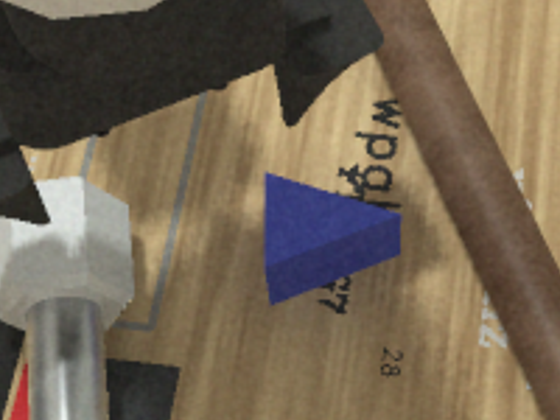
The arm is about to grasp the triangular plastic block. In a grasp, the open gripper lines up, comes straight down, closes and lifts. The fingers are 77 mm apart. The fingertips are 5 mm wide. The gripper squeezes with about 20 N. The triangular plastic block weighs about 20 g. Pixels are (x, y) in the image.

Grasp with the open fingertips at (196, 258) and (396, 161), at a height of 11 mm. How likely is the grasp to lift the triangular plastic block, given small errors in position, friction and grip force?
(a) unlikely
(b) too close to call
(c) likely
b
